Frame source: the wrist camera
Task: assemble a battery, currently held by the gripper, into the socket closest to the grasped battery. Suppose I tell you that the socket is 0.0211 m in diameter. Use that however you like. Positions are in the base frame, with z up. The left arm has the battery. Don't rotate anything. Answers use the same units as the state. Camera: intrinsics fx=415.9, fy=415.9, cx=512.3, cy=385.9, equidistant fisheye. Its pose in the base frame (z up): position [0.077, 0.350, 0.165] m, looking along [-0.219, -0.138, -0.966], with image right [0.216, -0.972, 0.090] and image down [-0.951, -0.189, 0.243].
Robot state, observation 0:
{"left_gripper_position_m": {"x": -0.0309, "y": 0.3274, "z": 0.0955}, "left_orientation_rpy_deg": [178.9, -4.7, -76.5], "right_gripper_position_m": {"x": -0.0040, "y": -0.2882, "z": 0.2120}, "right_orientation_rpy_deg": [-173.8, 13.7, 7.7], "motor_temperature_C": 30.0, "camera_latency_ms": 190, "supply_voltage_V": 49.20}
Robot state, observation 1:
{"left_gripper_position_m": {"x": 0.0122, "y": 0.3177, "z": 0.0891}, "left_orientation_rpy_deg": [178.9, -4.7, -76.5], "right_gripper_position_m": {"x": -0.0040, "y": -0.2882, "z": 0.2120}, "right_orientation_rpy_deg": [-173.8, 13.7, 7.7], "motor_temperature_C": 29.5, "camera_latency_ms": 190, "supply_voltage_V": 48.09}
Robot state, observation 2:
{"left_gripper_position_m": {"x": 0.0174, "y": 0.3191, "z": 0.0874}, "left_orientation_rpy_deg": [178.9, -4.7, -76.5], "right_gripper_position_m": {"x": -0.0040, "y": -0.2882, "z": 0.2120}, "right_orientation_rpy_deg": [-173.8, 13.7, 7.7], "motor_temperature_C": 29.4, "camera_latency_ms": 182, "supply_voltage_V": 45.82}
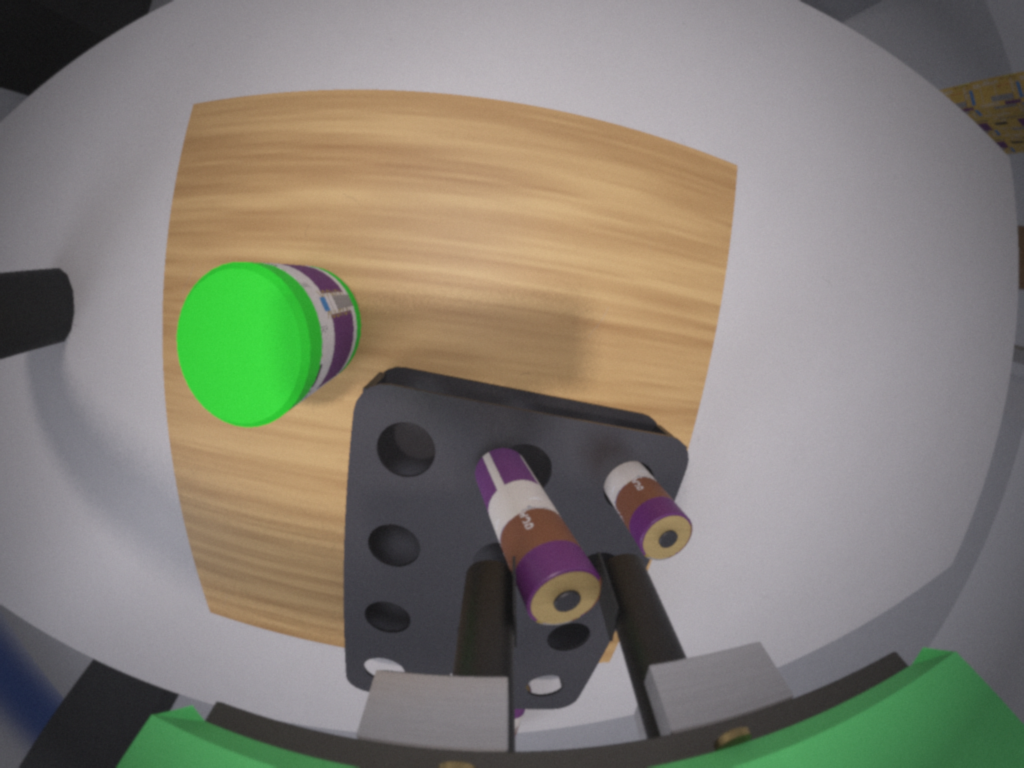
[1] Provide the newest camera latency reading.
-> 182 ms
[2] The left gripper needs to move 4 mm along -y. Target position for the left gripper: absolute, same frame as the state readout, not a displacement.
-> {"x": 0.0174, "y": 0.3151, "z": 0.0874}
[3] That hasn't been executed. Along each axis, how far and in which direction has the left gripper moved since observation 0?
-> {"x": 0.0483, "y": -0.0083, "z": -0.0081}
